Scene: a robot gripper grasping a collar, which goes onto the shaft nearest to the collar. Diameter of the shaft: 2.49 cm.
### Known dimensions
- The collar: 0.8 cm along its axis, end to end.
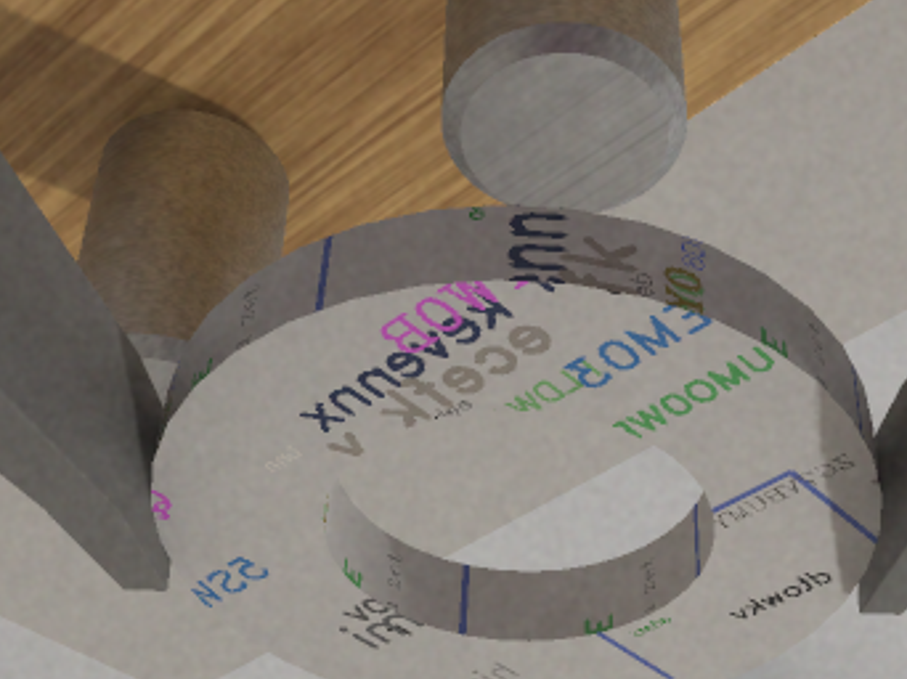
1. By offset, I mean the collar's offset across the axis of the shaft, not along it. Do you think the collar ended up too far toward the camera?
No
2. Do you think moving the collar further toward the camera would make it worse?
No
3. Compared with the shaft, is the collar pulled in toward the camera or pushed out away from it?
Pushed out
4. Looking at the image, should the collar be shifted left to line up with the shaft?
No
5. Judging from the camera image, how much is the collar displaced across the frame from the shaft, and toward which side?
4.2 mm toward the left
